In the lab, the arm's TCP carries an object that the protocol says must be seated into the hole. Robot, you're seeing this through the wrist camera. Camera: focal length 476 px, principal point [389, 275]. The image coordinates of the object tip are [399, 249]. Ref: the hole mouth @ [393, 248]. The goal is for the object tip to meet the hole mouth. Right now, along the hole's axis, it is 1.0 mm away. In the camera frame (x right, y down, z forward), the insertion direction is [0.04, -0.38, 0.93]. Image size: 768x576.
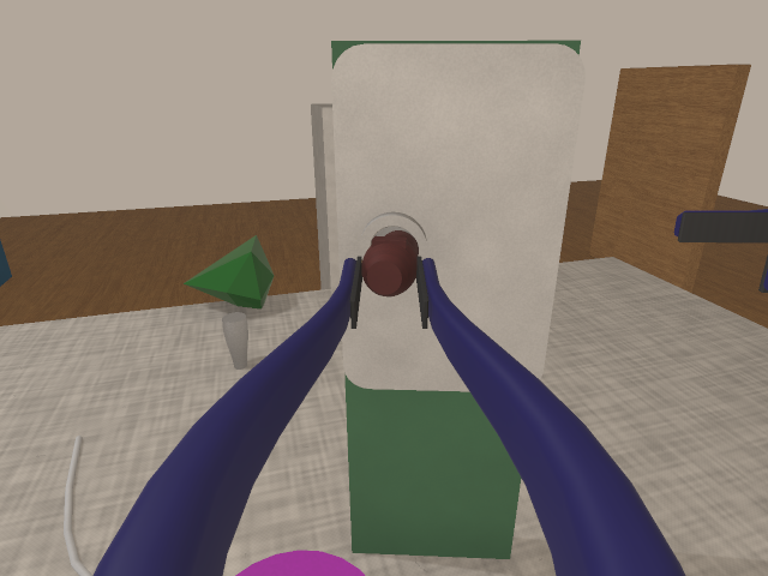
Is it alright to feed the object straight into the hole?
Not yet. Swing the object's back end 6° to the right and 4° away from the viewer, pivoting on its tip. Move the object 2.1 mm to the left. Then guide it straight in.
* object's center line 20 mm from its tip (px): [390, 265]
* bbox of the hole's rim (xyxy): [371, 226, 415, 269]
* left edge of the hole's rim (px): [370, 246]
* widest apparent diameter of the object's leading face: 38 px
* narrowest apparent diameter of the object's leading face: 36 px
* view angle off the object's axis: 16°
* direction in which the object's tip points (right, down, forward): [0.15, -0.30, 0.94]
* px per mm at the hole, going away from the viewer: 2.7
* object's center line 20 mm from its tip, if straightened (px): [397, 270]
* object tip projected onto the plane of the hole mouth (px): [399, 248]
